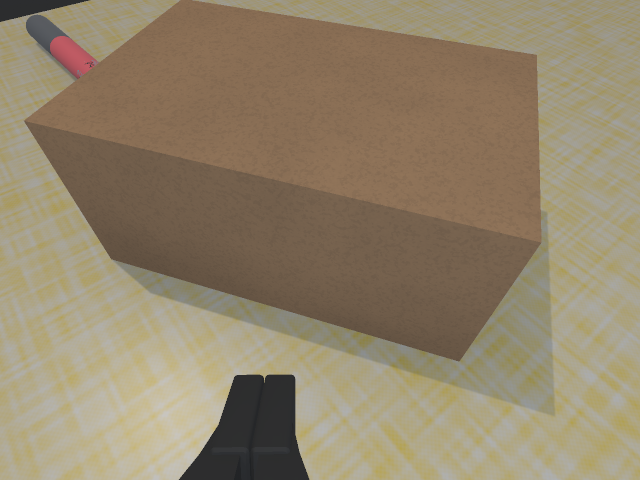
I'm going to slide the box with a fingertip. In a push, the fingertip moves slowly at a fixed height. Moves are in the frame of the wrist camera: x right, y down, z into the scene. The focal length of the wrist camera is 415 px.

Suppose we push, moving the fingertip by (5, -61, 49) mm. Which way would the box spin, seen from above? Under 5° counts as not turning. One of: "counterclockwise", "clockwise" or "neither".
neither
